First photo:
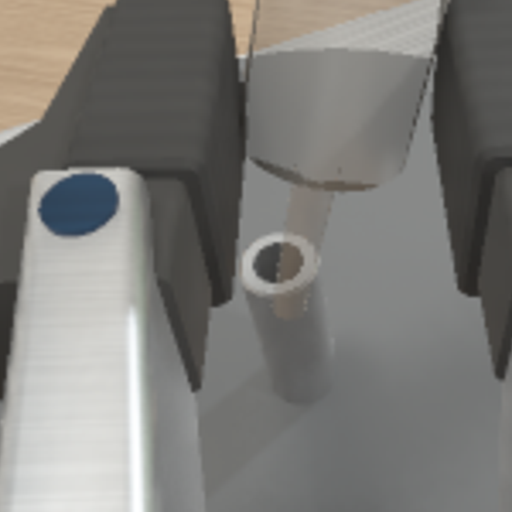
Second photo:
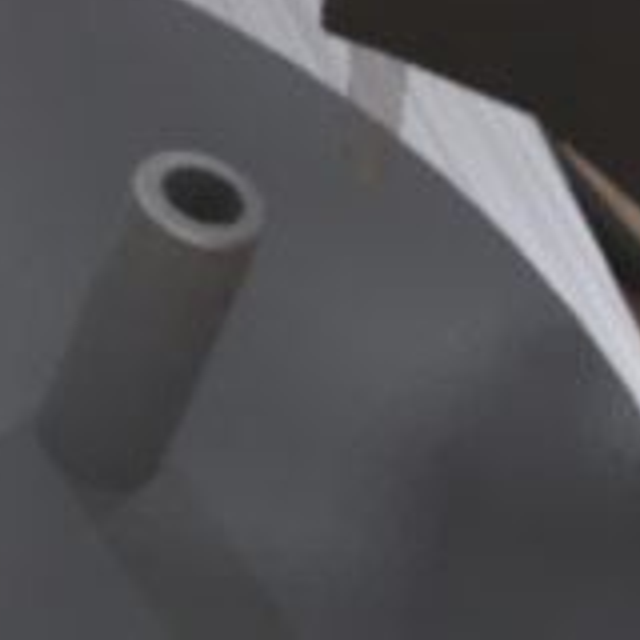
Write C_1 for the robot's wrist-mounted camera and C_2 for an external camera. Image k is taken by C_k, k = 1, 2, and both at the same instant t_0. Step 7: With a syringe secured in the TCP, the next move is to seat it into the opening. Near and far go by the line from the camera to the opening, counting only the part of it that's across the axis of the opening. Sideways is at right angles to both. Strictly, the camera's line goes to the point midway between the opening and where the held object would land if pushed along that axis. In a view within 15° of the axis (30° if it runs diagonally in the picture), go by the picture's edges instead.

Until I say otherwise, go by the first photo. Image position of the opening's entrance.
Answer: (278, 262)
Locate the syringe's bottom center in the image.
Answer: (288, 308)
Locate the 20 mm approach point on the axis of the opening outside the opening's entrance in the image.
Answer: (250, 143)
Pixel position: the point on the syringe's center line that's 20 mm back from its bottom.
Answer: (321, 148)
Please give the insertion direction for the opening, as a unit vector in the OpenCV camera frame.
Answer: [0.08, 0.73, 0.68]
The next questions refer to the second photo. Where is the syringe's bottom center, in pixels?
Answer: (368, 173)
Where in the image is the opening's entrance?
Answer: (203, 196)
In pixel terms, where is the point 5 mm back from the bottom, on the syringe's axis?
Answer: (374, 108)
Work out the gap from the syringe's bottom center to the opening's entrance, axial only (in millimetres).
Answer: 5.2
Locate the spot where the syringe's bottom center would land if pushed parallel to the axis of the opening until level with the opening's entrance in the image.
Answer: (344, 225)
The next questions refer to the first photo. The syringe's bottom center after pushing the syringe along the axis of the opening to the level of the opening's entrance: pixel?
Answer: (294, 334)
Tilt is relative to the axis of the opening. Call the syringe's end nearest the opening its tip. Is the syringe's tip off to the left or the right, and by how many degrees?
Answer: The left, 18.3°
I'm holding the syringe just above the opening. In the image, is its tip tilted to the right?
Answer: No
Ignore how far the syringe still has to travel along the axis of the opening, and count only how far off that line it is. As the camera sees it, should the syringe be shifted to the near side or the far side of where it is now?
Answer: the far side
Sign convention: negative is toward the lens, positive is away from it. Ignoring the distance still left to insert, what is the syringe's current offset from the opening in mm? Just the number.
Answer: -10.2
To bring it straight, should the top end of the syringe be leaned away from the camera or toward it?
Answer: Lean it 10.4 degrees toward the camera.
